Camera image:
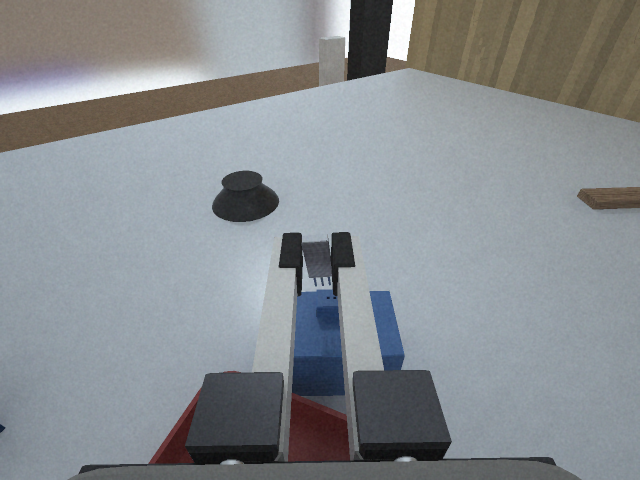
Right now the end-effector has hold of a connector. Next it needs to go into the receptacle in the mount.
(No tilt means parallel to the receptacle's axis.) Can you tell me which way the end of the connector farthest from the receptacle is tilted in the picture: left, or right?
Left

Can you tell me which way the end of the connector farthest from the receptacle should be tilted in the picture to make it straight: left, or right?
Right

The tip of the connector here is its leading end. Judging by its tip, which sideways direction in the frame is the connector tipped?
Right

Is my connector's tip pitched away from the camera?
Yes.

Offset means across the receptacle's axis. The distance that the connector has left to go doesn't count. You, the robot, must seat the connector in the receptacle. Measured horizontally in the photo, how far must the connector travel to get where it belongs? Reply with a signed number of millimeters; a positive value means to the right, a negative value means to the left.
+6.2 mm
